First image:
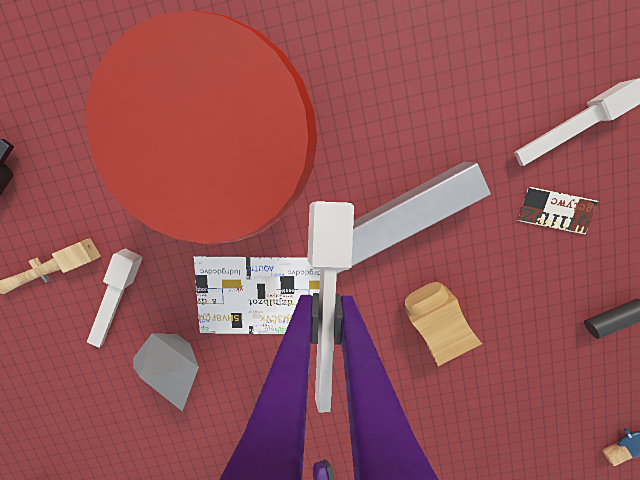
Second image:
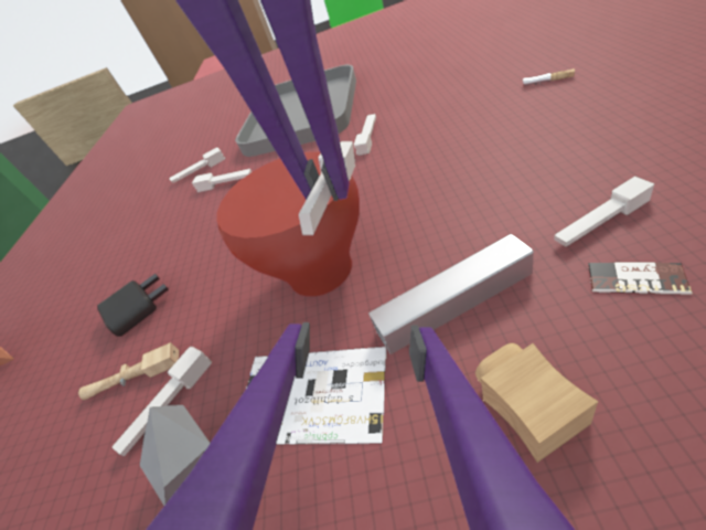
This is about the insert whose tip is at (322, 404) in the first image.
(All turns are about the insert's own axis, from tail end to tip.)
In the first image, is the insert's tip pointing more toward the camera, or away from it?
away

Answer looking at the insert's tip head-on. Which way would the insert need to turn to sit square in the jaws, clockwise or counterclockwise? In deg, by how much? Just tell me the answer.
9° counterclockwise

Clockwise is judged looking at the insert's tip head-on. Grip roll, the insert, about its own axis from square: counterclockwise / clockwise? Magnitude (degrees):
9° clockwise

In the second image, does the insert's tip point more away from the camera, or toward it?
toward

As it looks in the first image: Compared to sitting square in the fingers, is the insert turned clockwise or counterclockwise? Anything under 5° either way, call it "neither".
counterclockwise
